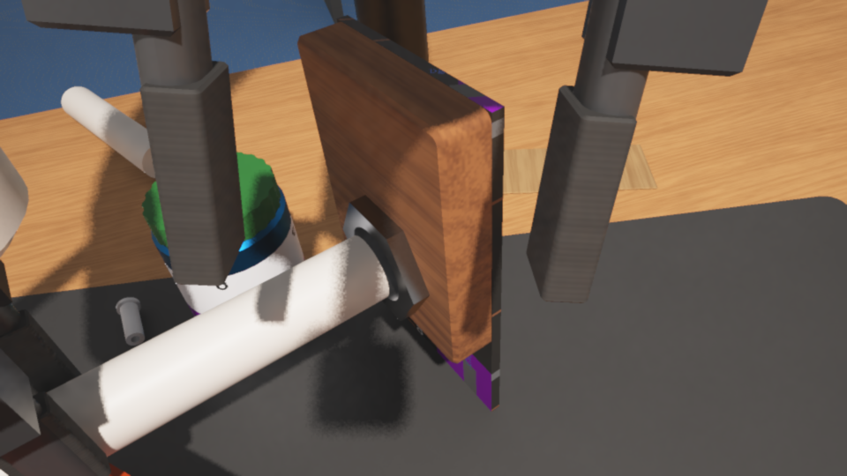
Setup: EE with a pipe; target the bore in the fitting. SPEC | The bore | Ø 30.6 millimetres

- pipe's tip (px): (370, 266)
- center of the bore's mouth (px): (375, 264)
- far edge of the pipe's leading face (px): (362, 271)
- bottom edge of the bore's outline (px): (395, 300)
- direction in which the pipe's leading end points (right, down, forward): [0.82, -0.44, 0.38]
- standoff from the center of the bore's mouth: 2.8 mm
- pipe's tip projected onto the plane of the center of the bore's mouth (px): (376, 263)
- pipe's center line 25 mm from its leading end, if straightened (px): (309, 299)
